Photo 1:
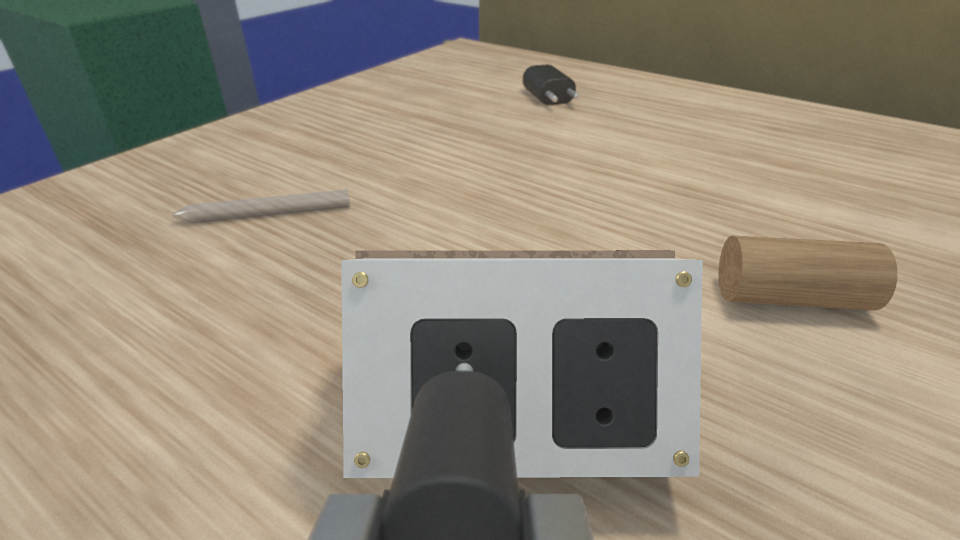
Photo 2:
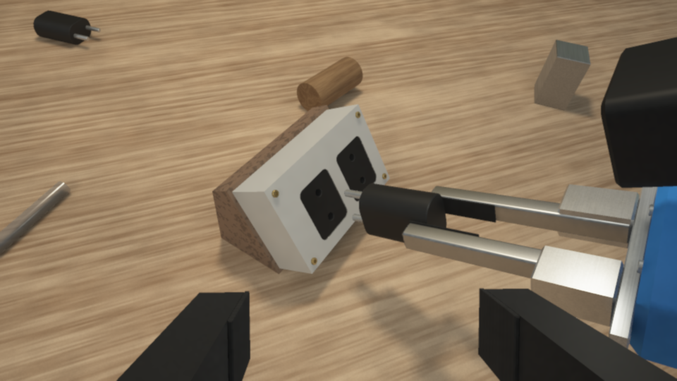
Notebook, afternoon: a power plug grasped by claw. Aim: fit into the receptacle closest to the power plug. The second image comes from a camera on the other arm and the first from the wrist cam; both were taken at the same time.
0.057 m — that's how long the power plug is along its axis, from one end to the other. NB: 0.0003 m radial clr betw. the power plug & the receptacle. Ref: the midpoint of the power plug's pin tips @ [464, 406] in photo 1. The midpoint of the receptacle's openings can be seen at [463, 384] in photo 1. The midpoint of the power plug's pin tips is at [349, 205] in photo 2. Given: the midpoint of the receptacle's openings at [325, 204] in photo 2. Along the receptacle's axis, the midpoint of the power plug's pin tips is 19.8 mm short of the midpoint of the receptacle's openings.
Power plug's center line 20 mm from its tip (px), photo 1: [461, 447]
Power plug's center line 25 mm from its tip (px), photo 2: [385, 212]
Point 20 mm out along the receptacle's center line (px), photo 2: [348, 204]
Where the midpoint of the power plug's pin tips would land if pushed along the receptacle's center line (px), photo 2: [326, 204]
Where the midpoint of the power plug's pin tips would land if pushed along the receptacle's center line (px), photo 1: [466, 387]

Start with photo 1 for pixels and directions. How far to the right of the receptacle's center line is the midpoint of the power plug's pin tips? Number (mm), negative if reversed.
0.8

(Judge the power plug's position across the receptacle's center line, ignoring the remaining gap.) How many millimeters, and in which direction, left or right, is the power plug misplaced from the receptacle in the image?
0.8 mm, right

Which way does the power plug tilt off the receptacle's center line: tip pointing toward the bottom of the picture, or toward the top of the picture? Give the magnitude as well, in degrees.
Up, 10.1°

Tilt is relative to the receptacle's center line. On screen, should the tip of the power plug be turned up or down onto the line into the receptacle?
down

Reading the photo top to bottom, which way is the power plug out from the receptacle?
Toward the bottom

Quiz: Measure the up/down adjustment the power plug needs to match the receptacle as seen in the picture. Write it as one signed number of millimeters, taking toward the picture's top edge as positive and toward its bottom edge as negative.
+0.8 mm

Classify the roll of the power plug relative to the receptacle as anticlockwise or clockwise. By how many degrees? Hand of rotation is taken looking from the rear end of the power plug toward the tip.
0.0°
